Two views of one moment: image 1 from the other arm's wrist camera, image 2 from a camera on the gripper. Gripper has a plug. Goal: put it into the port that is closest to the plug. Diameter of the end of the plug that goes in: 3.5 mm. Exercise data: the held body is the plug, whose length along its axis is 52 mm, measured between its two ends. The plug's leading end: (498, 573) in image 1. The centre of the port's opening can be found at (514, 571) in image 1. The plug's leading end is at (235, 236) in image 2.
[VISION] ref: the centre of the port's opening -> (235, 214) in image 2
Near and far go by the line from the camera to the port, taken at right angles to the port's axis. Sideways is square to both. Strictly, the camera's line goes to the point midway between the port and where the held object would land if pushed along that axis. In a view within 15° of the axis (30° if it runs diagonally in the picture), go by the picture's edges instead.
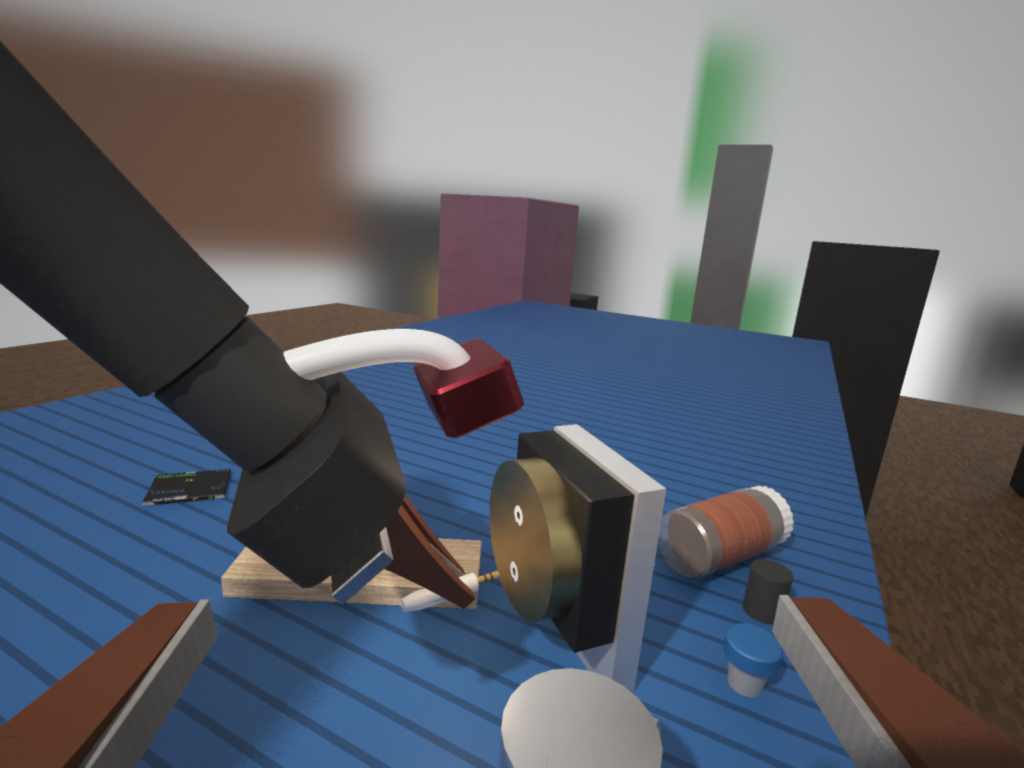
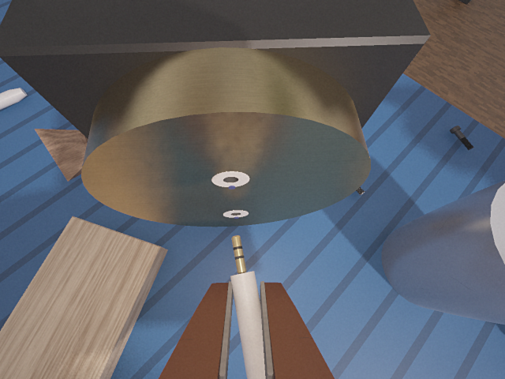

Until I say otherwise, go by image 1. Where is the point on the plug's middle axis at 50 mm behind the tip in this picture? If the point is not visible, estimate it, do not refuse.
(407, 603)
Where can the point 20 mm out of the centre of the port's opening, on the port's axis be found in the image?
(478, 578)
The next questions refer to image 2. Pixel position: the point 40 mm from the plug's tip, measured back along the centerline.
(256, 354)
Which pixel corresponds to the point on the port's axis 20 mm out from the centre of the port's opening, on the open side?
(238, 265)
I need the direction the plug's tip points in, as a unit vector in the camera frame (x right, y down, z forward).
[-0.20, -0.92, 0.32]
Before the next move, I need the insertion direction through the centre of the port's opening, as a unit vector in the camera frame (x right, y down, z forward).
[-0.07, -0.93, 0.37]
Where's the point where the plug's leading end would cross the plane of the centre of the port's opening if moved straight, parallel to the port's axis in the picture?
(234, 214)
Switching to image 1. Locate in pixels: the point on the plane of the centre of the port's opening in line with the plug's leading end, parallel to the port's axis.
(513, 570)
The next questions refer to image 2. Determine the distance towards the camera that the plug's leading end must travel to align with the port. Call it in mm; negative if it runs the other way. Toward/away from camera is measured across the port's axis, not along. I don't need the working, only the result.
0
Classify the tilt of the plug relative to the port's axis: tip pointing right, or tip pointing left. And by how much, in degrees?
Left, 7.4°
